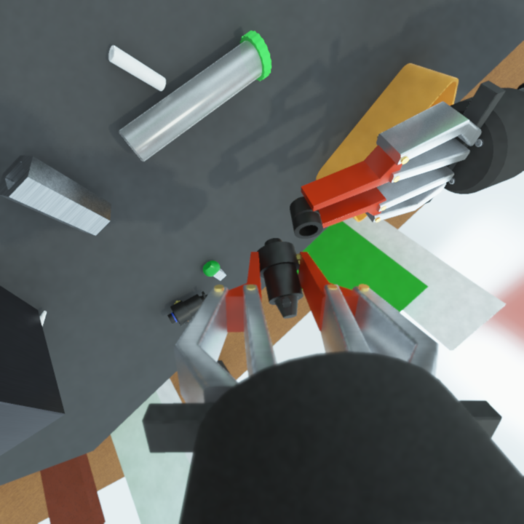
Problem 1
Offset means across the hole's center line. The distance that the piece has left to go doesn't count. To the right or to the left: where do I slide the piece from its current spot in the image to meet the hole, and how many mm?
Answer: To the right, 26.3 mm
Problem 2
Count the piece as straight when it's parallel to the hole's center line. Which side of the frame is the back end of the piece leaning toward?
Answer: Right
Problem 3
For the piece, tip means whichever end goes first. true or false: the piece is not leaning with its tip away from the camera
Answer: true
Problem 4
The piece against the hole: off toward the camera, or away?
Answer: away
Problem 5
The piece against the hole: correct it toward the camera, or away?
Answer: toward the camera
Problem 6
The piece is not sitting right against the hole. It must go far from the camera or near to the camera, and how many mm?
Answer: Near to the camera, by 5.0 mm.
